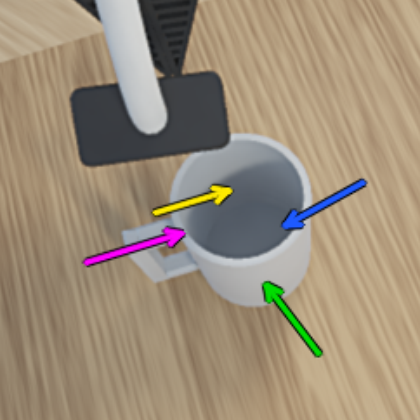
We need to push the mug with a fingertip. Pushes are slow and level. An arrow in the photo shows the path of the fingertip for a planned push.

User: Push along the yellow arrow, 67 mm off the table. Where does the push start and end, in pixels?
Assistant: From (155, 212) to (228, 190)

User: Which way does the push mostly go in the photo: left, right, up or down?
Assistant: right

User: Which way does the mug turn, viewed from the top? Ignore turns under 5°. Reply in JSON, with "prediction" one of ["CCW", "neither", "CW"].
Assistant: {"prediction": "CW"}
